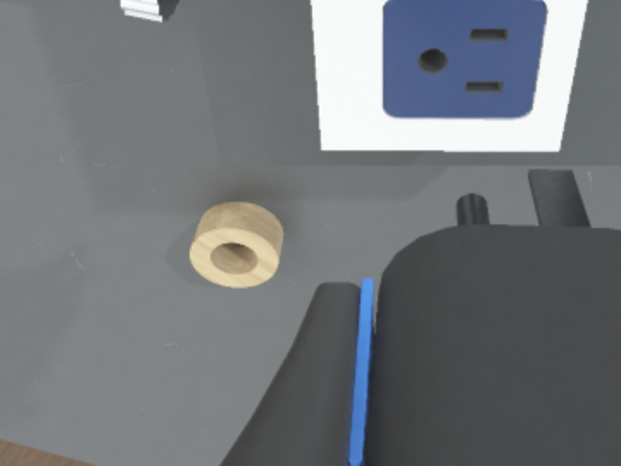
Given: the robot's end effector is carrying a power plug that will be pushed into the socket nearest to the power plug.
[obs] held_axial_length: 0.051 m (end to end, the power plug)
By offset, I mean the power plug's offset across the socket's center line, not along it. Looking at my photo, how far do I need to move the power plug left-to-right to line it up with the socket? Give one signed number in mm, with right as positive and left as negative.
-3.6 mm

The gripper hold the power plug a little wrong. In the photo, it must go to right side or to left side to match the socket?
Left side

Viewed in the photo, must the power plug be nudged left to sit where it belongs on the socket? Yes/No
Yes

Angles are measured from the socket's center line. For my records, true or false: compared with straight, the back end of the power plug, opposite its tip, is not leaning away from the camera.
True
